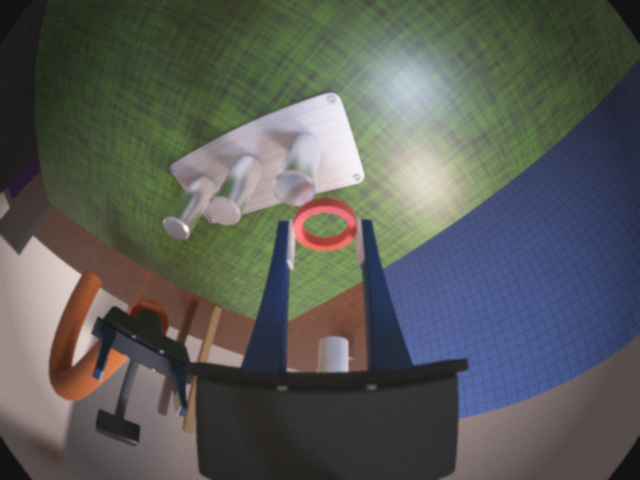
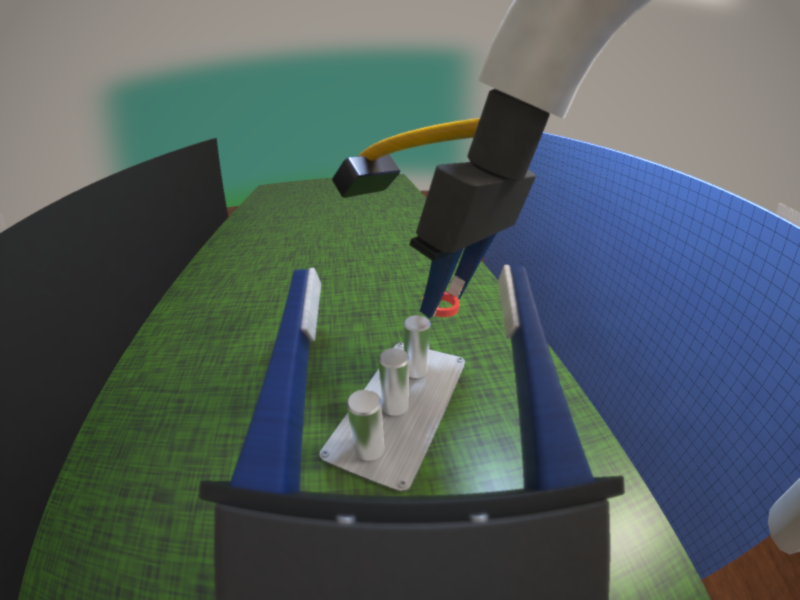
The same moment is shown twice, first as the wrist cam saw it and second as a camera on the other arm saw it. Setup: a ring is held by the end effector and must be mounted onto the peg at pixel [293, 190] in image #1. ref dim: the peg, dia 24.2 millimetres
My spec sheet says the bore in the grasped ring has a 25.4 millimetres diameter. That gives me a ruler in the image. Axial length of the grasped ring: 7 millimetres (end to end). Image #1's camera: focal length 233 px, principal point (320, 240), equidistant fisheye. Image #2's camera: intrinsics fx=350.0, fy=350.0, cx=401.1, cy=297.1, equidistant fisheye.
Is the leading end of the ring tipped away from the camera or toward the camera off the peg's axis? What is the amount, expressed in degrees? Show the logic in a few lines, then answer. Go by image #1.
Leading end at (325, 221)
10 mm back along its center line: (325, 235)
If it were straight, that would be at (324, 234)
The difference has a component of 0.4 px away from the camera
At about 1.41 px/mm, that's 0.4 / 1.41 = 0.3 mm
Its back end leans asin(0.3 / 10) = 2° that way, so its leading end points toward the camera
Answer: Toward, 2 degrees

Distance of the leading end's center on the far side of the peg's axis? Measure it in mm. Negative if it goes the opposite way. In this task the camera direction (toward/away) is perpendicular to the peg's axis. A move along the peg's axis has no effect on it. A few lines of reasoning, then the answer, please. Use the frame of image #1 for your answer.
Image #1: leading end at (325, 221), peg at (293, 190)
Image #2: leading end at (440, 307), peg at (417, 322)
Let g be the gap along the axis, d the offset away from image #1's camera, and s the offset to the right in image #1
s ≈ 19.7 mm
In image #1 it looks 11.7 mm out along the axis: 0.58 g + 0.81 d - 0.11 s = 11.7
In image #2 it looks 13.8 mm out along the axis: 0.82 g - 0.43 d + 0.38 s = 13.8
Solving: g = 12.1 mm, d = 8.4 mm
Answer: 8.4

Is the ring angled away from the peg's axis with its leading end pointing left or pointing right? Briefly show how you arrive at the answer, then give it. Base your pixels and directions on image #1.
Leading end at (325, 221)
10 mm back along its center line: (325, 235)
If it were straight, that would be at (324, 234)
The difference has a component of 1.2 px right
At about 1.96 px/mm, that's 1.2 / 1.96 = 0.6 mm
Its back end leans asin(0.6 / 10) = 3° that way, so its leading end points left
Answer: Left

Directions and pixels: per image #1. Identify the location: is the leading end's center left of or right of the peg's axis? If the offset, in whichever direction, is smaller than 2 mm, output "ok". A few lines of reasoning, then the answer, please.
Leading end at (325, 221), peg at (293, 190)
Gap along the axis ≈ 12.0 mm
Pushed straight on, it lands at (326, 207)
Its miss has a component of 35.0 px right
Scale that way ≈ 1.77 px/mm
Offset = 35.0 / 1.77 = 19.8 mm
Answer: Right
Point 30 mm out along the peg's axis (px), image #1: (283, 227)
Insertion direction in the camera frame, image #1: [0.06, -0.72, 0.69]
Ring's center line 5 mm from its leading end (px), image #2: (440, 302)
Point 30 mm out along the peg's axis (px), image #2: (417, 293)
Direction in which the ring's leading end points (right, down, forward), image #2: [-0.06, 0.86, 0.50]
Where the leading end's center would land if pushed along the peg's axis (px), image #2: (439, 318)

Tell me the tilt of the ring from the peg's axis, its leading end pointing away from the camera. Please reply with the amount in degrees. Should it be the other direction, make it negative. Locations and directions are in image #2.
-1

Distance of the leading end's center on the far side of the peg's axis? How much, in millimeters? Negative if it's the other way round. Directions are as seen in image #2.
7.6
